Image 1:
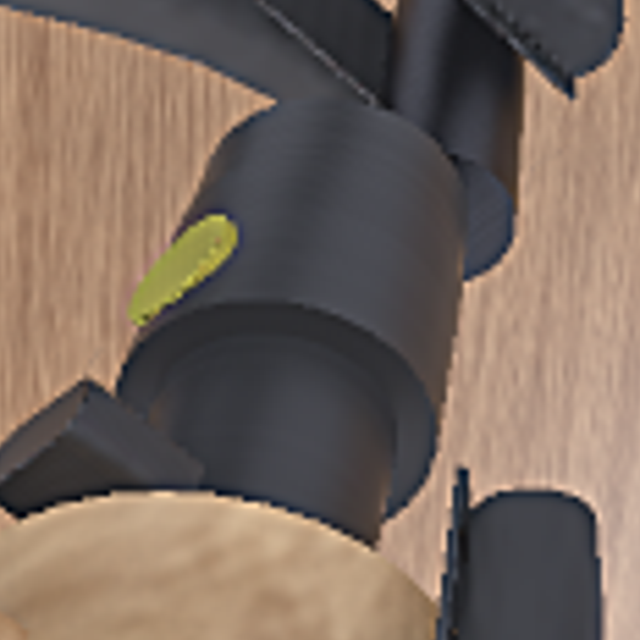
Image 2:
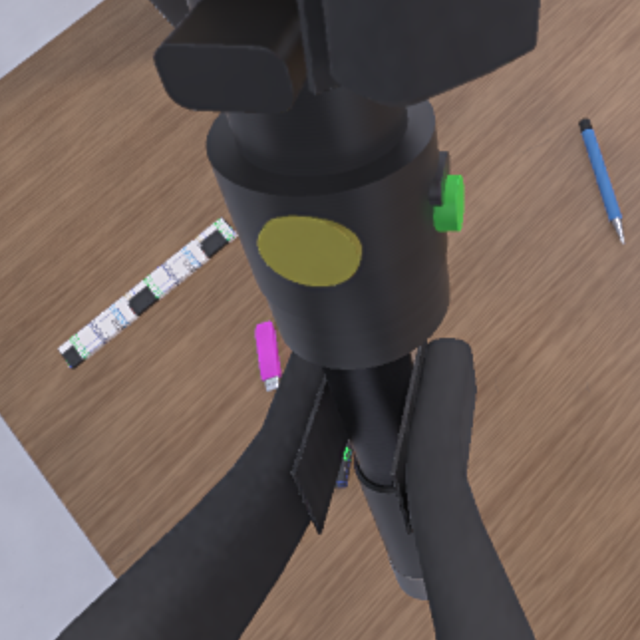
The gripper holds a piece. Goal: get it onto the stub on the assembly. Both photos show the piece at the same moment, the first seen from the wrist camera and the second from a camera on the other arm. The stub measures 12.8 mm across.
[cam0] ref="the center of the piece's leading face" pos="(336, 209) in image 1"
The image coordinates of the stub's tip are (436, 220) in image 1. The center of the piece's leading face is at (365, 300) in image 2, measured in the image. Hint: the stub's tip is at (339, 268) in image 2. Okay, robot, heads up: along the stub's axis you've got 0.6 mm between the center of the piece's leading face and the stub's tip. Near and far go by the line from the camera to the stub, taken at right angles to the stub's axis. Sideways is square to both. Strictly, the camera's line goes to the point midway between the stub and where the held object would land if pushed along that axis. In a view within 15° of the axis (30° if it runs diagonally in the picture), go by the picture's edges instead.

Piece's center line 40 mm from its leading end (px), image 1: (235, 575)
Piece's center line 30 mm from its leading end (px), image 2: (316, 92)
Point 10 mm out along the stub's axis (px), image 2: (321, 211)
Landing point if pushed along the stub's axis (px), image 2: (366, 303)
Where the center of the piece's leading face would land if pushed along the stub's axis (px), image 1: (337, 205)
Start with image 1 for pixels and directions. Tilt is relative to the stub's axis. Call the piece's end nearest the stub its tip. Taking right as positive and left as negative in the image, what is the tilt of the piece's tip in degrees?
1.9°
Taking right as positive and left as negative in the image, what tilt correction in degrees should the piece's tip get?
-1.9°
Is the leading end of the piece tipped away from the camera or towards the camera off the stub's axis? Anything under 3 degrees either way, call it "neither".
neither
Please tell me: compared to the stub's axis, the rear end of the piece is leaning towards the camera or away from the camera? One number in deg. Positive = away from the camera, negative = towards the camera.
1.2
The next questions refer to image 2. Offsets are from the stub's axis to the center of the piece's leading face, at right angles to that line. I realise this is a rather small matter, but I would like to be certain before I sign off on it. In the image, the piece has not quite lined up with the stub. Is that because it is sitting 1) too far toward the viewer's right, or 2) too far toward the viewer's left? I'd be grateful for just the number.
1
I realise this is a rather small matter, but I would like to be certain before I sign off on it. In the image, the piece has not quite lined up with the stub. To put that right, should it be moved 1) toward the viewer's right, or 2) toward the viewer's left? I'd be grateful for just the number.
2
